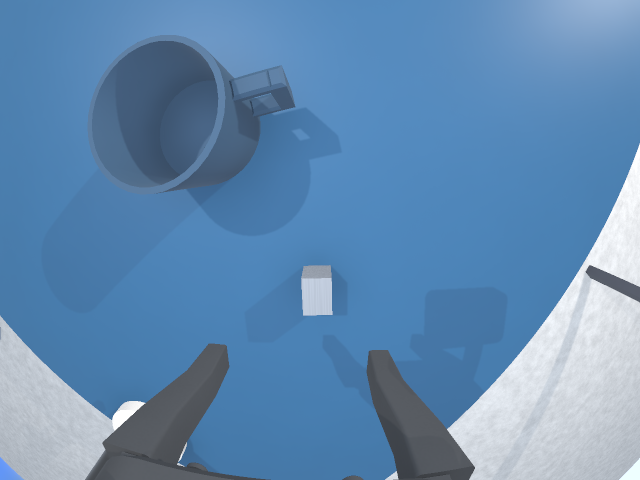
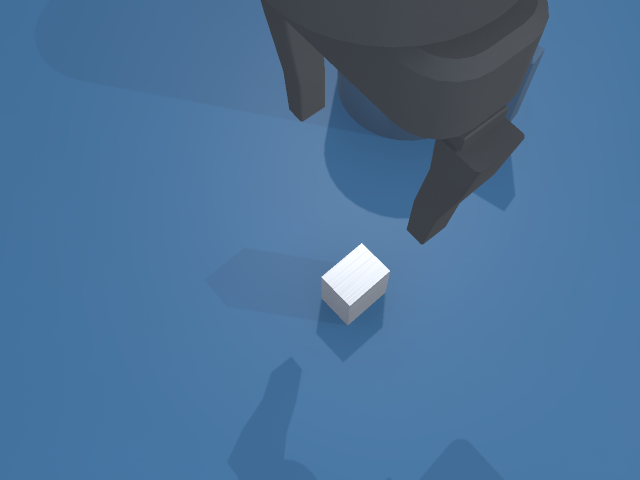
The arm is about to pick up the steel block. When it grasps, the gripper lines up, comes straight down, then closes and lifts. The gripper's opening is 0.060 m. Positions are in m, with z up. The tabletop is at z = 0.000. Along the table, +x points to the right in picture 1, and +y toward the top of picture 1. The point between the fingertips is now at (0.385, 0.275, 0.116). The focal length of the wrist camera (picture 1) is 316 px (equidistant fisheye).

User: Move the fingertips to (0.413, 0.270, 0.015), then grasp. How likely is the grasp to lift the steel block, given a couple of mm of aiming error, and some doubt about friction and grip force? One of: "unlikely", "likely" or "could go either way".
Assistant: could go either way
